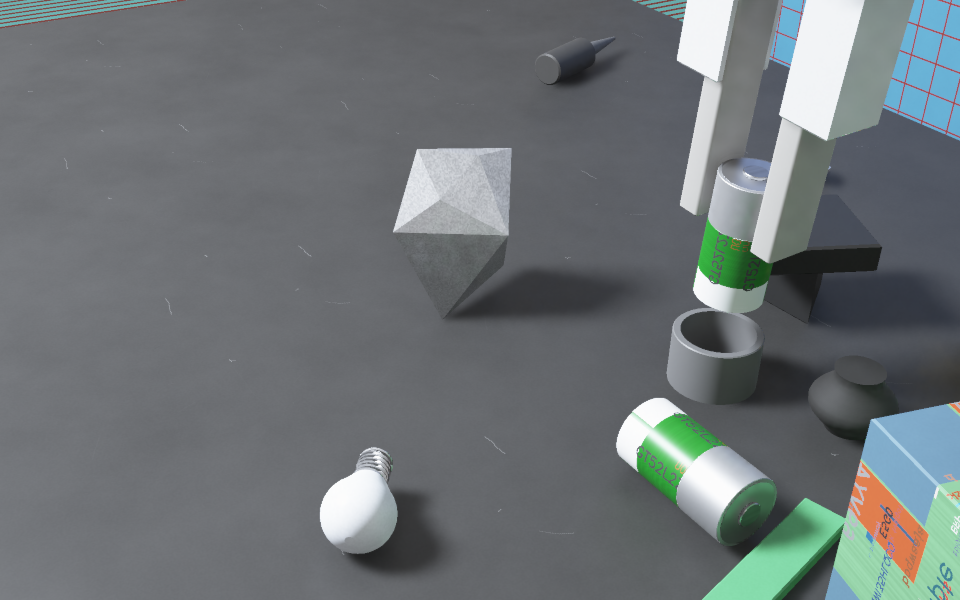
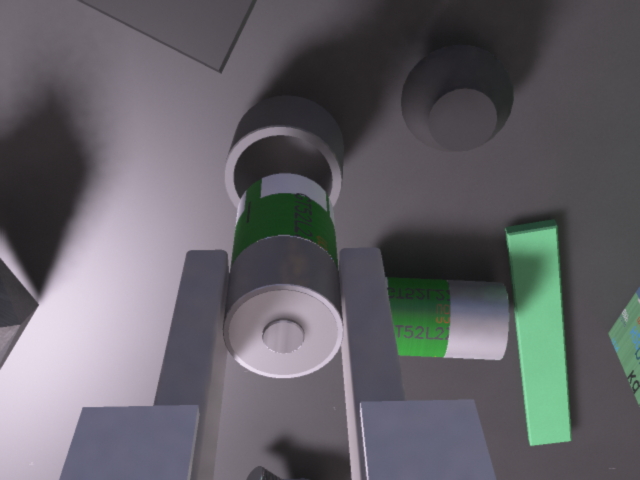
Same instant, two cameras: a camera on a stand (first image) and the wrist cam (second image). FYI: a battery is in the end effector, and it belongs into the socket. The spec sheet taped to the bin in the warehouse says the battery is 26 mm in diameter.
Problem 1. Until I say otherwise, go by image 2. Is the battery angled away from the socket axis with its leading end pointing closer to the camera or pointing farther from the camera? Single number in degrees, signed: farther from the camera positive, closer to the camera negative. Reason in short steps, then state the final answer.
If it were straight, the battery would be seen about 31° from end-on
It's seen about 31° from end-on
Its tail end leans 31 - 31 = 0°
Answer: 0

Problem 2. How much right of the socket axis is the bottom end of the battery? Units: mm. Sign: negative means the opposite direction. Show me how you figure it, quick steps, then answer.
Leading end at (285, 215), socket at (282, 180)
Gap along the axis ≈ 18.4 mm
Pushed straight in, it lands at (290, 182)
Its miss has a component of 8.0 px right
Scale that way ≈ 3.45 px/mm
Offset = 8.0 / 3.45 = 2.3 mm
Answer: 2.3

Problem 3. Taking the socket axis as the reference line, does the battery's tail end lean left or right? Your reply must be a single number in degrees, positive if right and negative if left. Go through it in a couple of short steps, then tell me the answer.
Leading end at (285, 215)
50 mm back along its center line: (283, 334)
If it were straight, that would be at (267, 335)
The difference has a component of 15.9 px right
At about 4.66 px/mm, that's 15.9 / 4.66 = 3.4 mm
Its tail end leans asin(3.4 / 50) = 4° that way, so its leading end points left
Answer: 4

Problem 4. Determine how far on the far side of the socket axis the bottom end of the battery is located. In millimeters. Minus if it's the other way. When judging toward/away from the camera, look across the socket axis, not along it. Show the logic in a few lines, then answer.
Image 2: leading end at (285, 215), socket at (282, 180)
Image 1: leading end at (728, 293), socket at (718, 331)
Let g be the gap along the axis, d the offset away from image 2's camera, and s the offset to the right in image 2
s ≈ 2.3 mm
In image 2 it looks 9.2 mm out along the axis: 0.48 g + 0.88 d - 0.01 s = 9.2
In image 1 it looks 14.5 mm out along the axis: 0.84 g - 0.35 d - 0.41 s = 14.5
Solving: g = 18.5 mm, d = 0.4 mm
Answer: 0.4
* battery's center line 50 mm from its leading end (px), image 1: (755, 174)
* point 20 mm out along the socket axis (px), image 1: (725, 286)
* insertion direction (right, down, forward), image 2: [0.04, -0.54, 0.84]
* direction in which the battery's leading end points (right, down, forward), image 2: [-0.03, -0.53, 0.85]
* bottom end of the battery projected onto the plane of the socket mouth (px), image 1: (721, 334)
